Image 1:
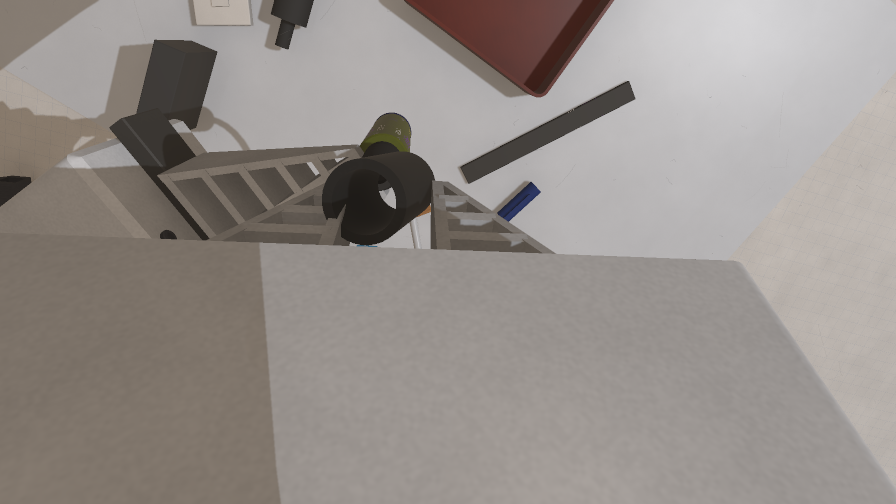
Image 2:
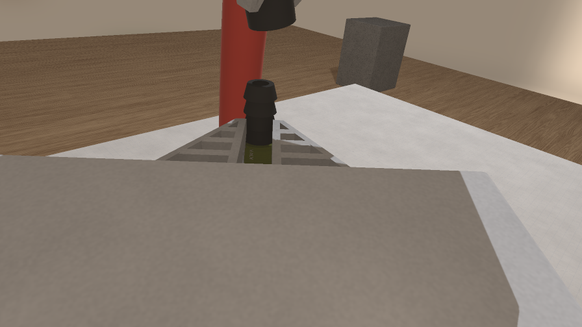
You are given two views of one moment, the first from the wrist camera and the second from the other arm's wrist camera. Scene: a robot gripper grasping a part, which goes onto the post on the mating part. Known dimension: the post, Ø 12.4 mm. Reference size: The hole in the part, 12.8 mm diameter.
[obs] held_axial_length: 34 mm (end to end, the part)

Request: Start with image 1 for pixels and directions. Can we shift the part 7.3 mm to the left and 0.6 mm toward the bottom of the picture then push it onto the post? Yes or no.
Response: No. Swing the part's rear end 11° to the right and 6° toward the bottom of the picture, pivoting on its leading end. Then make that move, and slide it straight on.
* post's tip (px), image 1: (378, 173)
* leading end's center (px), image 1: (402, 185)
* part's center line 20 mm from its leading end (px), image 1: (382, 194)
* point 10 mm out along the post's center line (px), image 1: (376, 180)
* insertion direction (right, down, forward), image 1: [-0.06, -0.32, 0.95]
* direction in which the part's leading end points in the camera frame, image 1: [0.14, -0.21, 0.97]
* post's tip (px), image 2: (260, 83)
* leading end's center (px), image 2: (272, 23)
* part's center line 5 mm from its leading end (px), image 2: (269, 8)
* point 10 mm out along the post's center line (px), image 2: (261, 54)
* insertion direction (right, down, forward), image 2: [-0.06, 0.87, 0.50]
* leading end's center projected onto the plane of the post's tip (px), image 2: (270, 78)
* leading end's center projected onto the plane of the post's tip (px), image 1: (404, 171)
